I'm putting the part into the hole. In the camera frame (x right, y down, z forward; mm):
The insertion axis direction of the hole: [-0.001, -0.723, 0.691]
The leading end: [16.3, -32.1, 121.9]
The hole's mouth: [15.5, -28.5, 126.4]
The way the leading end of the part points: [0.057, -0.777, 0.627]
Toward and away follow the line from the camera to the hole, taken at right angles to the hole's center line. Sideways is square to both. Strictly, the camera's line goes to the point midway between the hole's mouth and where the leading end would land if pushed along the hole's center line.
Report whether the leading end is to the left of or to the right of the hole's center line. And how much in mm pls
right, 2.0 mm
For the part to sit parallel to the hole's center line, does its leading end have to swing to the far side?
yes
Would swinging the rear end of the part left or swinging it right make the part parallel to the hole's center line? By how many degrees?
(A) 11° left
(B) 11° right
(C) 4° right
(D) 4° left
C
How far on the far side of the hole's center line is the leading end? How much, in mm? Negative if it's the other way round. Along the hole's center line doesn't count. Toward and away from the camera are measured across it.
-5.5
